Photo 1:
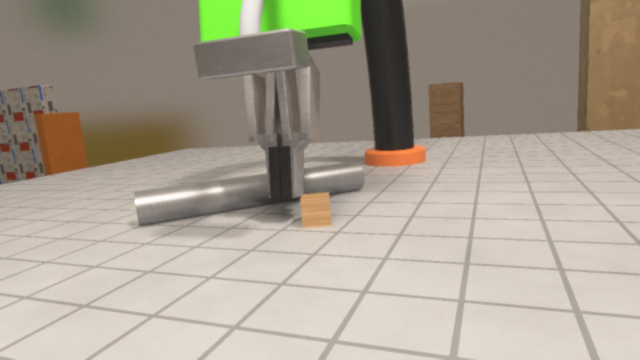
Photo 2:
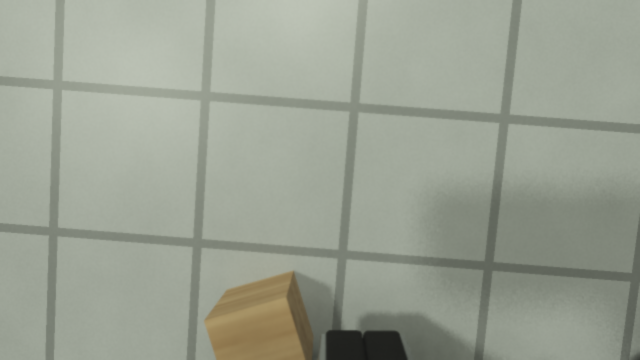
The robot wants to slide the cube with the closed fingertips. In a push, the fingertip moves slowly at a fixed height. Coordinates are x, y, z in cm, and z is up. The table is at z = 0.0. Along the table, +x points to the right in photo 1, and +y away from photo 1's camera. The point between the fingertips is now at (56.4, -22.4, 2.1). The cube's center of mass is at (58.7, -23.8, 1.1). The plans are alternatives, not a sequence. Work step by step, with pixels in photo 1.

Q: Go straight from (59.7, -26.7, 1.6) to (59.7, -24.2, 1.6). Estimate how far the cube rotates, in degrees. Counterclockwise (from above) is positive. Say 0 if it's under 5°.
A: Center of mass: (316, 209)
Path: (328, 212) to (328, 204)
Looking along the push, its line passes 1.0 cm right of the center of mass.
Pushing on the right turns it counterclockwise.
Answer: 51

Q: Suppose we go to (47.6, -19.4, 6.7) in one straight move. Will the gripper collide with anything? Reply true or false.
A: Path of the gripper's tip: (286, 196) to (185, 145)
Height above the table: 2.1 cm to 6.7 cm
Nothing is in the way.
Answer: false

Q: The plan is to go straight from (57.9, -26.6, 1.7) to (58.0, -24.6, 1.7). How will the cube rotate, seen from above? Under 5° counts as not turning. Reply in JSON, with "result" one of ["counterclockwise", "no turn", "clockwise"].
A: Center of mass: (316, 209)
Path: (304, 212) to (305, 206)
Looking along the push, its line passes 0.8 cm left of the center of mass.
Pushing on the left turns it clockwise.
Answer: {"result": "clockwise"}

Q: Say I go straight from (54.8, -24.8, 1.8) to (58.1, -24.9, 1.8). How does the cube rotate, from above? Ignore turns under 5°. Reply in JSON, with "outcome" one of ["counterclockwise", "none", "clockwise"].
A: Center of mass: (316, 209)
Path: (264, 208) to (306, 204)
Looking along the push, its line passes 1.0 cm right of the center of mass.
Pushing on the right turns it counterclockwise.
Answer: {"outcome": "counterclockwise"}

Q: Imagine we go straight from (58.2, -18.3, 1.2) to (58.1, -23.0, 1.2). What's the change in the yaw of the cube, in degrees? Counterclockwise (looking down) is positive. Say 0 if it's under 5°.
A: Center of mass: (316, 209)
Path: (310, 195) to (308, 207)
Looking along the push, its line passes 0.6 cm right of the center of mass.
Pushing on the right turns it counterclockwise.
Answer: 17
